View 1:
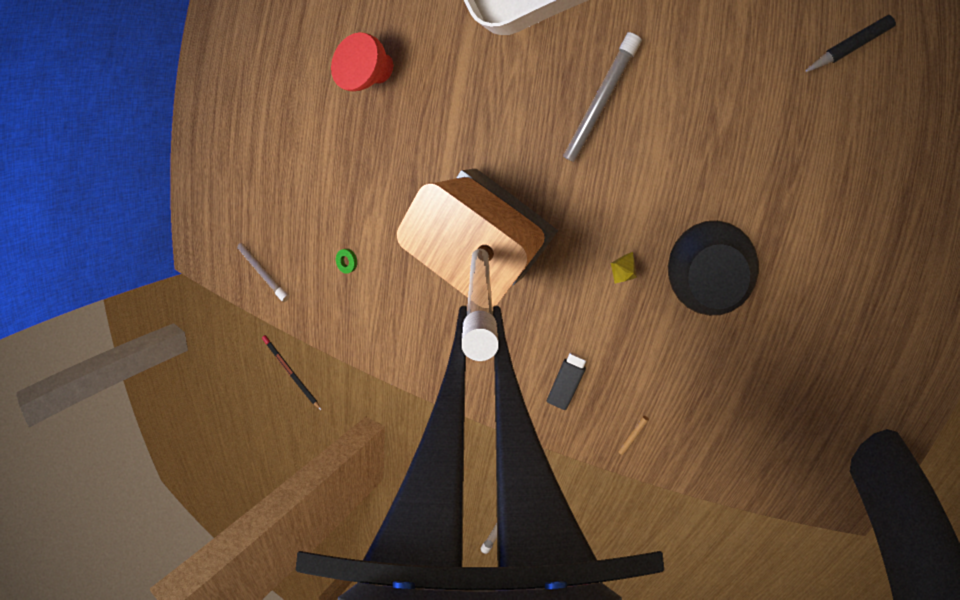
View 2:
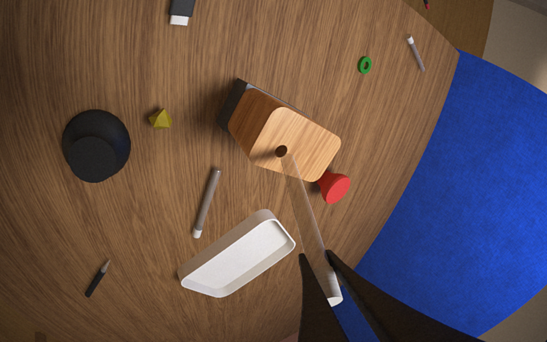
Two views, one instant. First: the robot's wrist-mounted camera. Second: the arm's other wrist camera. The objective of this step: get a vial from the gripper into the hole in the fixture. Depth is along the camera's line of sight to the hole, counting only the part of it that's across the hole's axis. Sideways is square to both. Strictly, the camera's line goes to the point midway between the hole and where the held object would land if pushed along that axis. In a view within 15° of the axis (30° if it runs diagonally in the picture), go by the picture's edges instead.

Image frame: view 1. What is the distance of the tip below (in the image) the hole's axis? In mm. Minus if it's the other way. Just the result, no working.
-0.6
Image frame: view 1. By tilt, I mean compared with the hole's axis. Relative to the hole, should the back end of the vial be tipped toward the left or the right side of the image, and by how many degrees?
Toward the left side, 19 degrees
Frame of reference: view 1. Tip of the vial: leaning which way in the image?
Left
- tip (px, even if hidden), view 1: (479,256)
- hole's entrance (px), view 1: (485,253)
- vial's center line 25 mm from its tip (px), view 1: (479,270)
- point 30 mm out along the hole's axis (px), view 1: (466,267)
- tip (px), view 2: (287,158)
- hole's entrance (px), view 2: (281,151)
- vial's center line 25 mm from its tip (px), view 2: (293,180)
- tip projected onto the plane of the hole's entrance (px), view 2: (280,152)
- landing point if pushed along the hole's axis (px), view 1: (485,252)
